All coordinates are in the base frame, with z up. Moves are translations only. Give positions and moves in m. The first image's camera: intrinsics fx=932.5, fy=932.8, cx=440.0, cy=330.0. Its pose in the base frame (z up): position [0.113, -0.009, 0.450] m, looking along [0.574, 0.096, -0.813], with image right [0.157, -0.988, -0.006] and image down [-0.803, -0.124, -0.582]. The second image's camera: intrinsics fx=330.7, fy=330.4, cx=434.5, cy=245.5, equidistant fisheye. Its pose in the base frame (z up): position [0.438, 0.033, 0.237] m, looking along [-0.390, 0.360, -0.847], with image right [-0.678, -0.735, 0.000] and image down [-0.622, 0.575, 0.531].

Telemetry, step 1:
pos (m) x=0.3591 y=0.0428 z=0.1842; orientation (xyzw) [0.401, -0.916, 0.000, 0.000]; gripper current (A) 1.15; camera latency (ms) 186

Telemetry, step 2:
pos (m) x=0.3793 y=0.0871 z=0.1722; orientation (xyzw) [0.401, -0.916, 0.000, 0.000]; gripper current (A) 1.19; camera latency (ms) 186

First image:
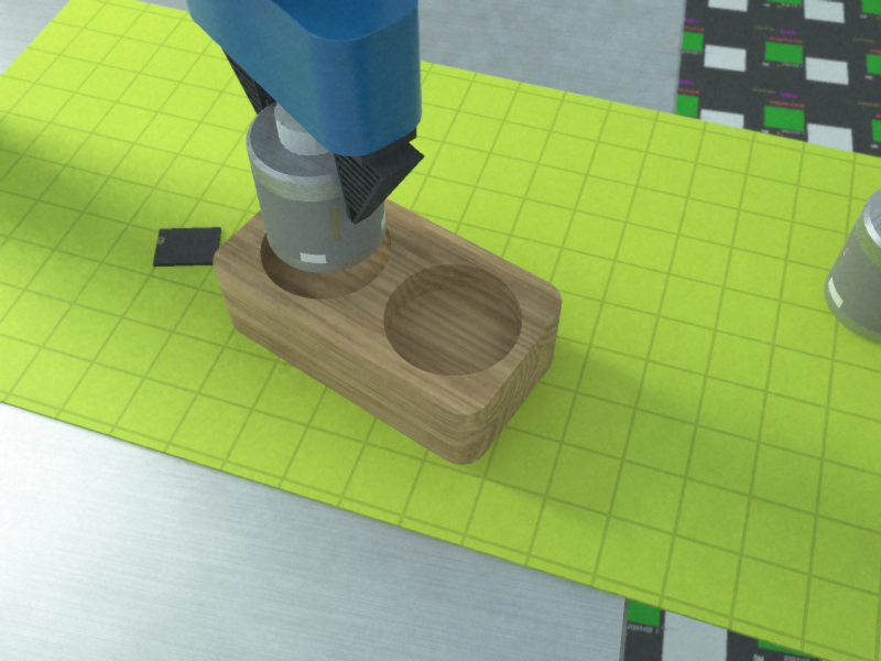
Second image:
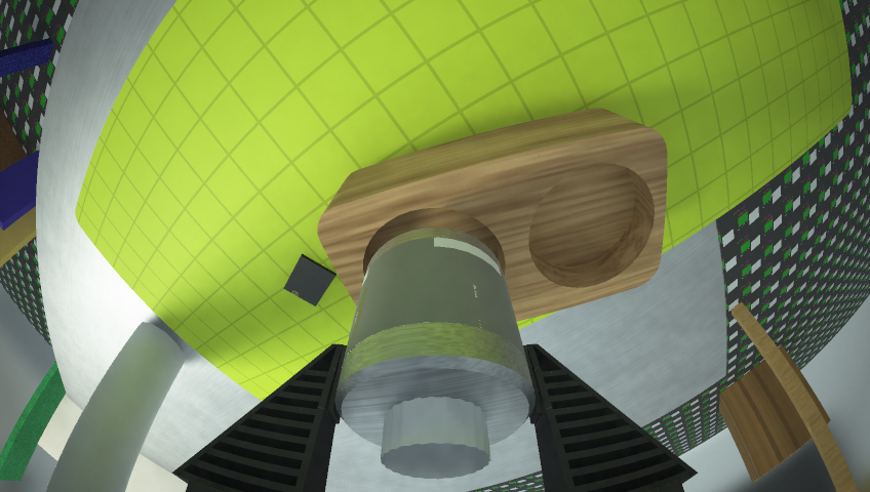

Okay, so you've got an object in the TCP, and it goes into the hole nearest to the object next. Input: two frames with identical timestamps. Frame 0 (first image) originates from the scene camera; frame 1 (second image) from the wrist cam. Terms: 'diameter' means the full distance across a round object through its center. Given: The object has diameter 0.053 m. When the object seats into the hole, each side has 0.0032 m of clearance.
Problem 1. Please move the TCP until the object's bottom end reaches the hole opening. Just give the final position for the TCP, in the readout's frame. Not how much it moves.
x=0.3779 y=0.0885 z=0.1615
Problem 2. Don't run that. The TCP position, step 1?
x=0.3591 y=0.0428 z=0.1842
